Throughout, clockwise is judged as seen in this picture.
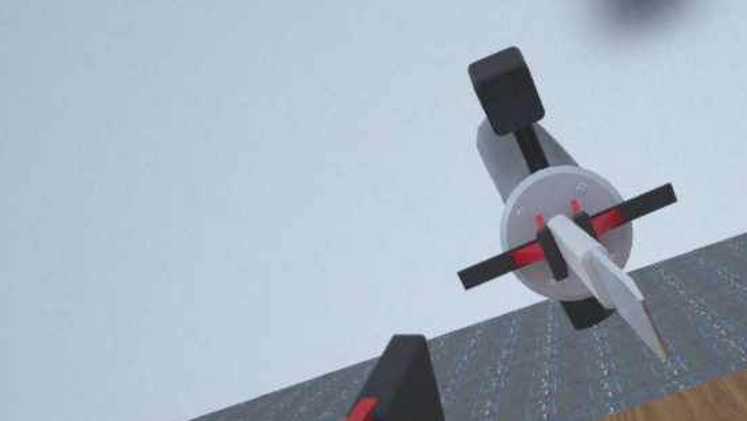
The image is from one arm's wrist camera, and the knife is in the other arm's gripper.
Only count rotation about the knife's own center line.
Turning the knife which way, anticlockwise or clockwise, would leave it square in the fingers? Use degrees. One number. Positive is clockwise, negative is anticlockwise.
4
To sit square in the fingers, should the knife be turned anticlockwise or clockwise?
clockwise
